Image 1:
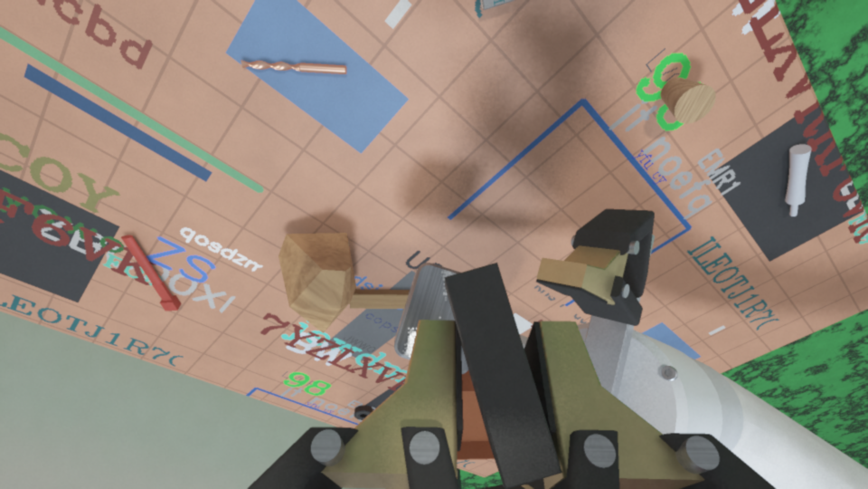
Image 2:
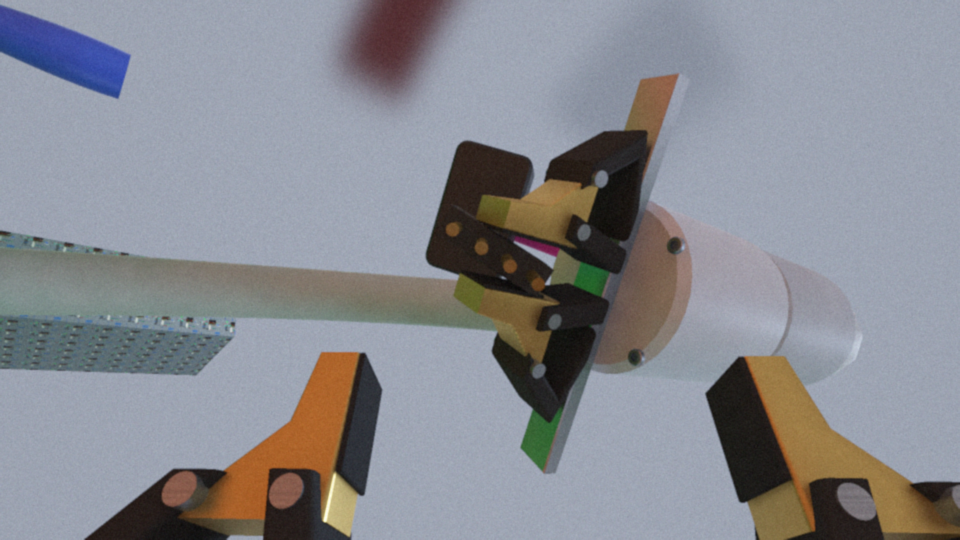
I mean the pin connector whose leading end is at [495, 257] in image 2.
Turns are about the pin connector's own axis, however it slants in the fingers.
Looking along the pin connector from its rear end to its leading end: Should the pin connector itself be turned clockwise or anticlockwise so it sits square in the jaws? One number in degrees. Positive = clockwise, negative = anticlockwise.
+16
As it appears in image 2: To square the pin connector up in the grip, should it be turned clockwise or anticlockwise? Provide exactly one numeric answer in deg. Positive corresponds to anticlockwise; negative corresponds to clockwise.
+16
